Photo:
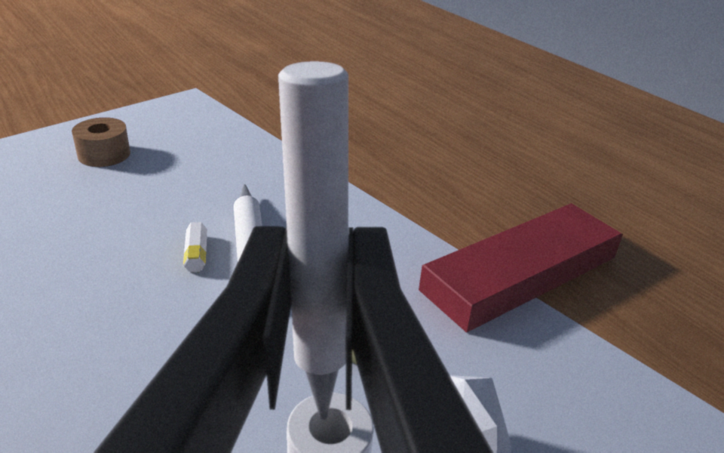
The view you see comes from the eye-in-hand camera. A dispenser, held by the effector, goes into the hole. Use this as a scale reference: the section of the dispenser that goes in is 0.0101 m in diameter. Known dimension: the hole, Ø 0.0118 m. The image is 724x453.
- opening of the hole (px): [330, 425]
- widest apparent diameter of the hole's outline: 44 px
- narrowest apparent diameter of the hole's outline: 36 px
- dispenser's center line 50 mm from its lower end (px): [318, 259]
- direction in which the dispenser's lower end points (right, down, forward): [-0.01, 0.87, 0.49]
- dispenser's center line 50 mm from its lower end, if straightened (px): [328, 272]
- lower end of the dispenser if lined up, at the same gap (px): [330, 419]
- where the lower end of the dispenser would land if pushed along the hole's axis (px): [323, 422]

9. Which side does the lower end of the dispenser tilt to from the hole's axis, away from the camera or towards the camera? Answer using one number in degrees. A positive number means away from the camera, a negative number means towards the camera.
-5

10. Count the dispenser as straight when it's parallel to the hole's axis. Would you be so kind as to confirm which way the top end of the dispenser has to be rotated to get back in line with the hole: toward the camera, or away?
Toward

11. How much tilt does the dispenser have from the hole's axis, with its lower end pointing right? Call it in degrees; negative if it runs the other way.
3

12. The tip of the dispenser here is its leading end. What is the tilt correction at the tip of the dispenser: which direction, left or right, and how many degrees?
Left, 3°

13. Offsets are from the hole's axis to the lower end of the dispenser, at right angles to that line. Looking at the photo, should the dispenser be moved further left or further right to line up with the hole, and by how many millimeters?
Further right, 2.0 mm

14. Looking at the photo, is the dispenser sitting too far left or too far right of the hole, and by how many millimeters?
Too far left, 2.0 mm

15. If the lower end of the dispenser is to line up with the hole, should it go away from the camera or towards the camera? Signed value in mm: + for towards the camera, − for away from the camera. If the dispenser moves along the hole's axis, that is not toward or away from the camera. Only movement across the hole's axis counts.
1.0

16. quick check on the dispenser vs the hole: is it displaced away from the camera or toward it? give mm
away from the camera, 1.0 mm
